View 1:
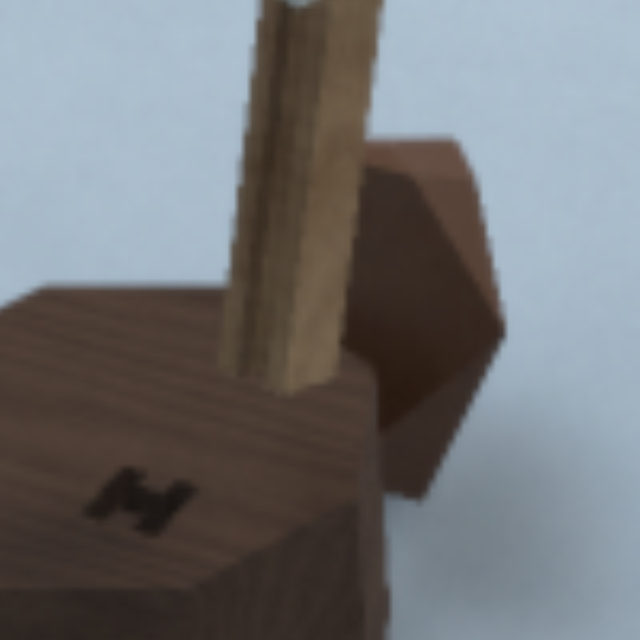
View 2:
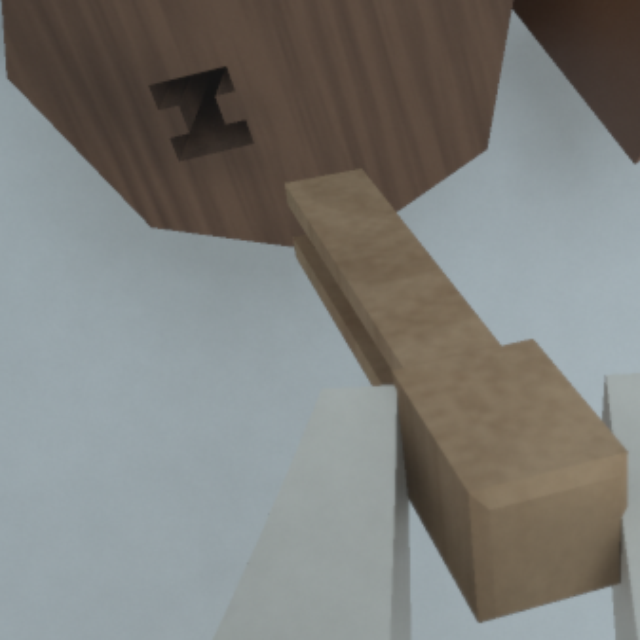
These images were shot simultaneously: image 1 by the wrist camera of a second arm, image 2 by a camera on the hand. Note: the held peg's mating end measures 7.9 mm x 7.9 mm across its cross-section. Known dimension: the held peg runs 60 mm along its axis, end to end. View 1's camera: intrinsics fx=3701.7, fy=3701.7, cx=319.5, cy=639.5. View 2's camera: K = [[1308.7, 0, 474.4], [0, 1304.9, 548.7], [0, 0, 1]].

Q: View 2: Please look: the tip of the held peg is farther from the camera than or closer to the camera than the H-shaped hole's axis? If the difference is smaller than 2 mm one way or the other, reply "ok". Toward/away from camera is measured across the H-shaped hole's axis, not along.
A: ok
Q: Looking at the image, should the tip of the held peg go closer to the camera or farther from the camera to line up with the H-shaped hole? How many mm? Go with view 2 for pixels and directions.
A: Closer, 1.6 mm
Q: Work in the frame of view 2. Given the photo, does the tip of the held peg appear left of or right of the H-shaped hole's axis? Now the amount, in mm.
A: Right, 14.5 mm
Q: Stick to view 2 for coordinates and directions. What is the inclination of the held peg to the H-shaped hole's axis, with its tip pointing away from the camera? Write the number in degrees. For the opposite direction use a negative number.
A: 9
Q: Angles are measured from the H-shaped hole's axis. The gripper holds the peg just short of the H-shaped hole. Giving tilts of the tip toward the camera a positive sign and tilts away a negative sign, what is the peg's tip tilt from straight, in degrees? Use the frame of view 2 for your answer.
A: -9°
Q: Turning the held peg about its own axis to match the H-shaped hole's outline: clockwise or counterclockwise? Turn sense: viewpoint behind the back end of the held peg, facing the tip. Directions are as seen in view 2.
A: Counterclockwise
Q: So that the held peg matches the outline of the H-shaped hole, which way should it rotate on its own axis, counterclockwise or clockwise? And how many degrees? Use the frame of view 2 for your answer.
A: Counterclockwise, 10°
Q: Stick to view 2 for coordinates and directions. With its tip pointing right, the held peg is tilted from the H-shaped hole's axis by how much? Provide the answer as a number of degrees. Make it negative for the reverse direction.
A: -17
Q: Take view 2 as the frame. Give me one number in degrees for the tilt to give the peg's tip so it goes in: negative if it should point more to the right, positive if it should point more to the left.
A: -17°
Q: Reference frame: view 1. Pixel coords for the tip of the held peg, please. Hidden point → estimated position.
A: [276, 375]
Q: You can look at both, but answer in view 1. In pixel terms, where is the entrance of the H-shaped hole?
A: [139, 500]
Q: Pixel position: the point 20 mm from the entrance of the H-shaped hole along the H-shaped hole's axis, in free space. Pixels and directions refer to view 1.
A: [119, 325]
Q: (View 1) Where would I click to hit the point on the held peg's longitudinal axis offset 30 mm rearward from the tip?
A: [314, 63]
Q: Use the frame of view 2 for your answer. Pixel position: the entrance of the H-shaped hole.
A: [202, 114]
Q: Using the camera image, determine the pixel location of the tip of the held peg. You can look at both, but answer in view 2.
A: [327, 212]
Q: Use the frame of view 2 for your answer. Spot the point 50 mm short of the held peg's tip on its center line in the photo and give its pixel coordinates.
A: [504, 470]
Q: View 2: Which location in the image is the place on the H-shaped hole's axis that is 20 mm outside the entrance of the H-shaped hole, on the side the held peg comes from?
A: [170, 200]
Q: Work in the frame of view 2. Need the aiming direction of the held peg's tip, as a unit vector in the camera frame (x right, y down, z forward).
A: [-0.34, -0.57, 0.75]
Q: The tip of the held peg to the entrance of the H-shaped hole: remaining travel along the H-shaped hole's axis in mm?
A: 9.6 mm
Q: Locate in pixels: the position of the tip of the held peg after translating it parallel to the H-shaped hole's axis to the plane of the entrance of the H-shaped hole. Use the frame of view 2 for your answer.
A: [334, 172]
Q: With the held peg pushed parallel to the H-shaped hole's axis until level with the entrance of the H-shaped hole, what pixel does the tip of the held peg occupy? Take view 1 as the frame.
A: [283, 457]
